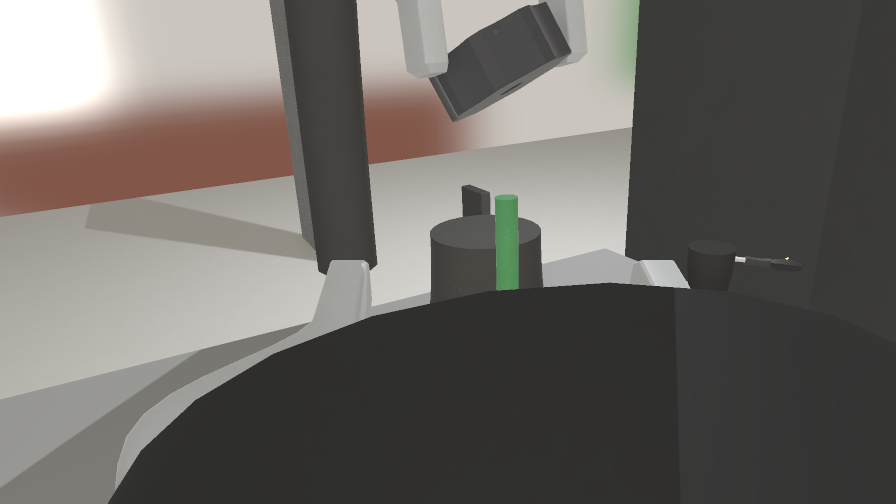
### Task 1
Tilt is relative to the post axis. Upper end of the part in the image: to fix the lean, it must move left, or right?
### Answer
right

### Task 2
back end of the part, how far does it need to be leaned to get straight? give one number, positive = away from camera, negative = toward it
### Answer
-9°

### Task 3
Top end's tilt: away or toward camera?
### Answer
away

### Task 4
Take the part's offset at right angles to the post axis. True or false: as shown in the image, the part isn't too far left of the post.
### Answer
True

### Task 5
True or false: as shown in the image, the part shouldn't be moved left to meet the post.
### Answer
False
